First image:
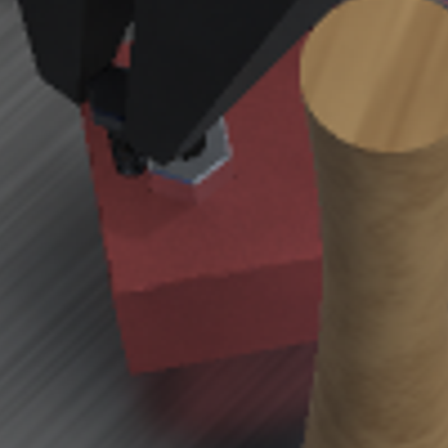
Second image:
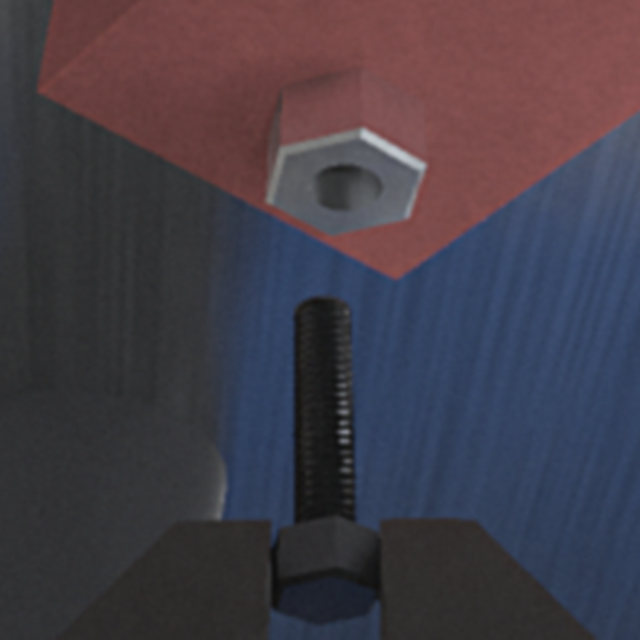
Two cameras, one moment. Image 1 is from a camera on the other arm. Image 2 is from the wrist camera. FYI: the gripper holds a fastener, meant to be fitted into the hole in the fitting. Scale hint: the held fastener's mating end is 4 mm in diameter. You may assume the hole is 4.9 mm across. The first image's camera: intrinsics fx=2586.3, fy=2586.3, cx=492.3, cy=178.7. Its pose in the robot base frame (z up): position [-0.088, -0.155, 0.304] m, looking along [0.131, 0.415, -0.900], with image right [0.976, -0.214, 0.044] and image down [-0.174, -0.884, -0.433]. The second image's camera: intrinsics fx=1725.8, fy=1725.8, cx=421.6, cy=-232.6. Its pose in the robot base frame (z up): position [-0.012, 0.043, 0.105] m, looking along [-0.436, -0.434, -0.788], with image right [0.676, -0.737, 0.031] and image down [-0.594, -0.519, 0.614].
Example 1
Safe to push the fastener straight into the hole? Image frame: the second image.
Not yet. Move the fastener 1.5 mm right and 7.5 mm to the near side. Then slide it straight in.
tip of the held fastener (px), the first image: (131, 162)
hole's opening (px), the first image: (185, 141)
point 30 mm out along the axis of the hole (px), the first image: (168, 16)
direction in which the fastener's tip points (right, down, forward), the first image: [-0.05, 0.40, 0.92]
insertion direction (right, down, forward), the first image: [-0.04, 0.43, 0.90]
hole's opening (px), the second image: (345, 188)
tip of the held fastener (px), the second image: (322, 310)
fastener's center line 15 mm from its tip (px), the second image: (325, 527)
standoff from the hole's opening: 4.3 mm
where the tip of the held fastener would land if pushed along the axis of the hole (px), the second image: (323, 256)
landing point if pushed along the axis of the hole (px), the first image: (134, 179)
